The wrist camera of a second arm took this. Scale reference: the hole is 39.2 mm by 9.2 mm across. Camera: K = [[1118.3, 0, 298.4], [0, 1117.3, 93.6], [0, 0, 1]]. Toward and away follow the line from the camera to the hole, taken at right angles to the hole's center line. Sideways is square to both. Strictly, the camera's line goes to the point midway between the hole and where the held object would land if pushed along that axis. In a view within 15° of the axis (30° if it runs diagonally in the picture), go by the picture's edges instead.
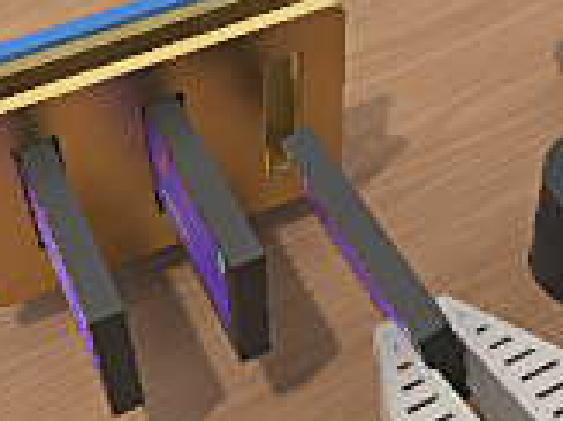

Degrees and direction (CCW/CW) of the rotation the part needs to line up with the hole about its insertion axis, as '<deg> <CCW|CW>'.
16 CW
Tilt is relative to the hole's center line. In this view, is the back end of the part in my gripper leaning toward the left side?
No
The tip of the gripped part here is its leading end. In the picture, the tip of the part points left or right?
left
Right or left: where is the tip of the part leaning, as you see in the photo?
left
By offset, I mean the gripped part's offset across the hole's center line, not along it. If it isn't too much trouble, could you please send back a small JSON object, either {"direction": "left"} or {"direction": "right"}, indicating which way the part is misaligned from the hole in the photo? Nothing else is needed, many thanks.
{"direction": "left"}
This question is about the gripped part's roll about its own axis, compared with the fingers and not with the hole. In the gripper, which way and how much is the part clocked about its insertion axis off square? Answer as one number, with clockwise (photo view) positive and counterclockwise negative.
-16°
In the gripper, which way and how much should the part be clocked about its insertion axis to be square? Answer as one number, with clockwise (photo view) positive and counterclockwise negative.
16°
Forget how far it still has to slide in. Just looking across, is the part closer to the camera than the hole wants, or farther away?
farther away
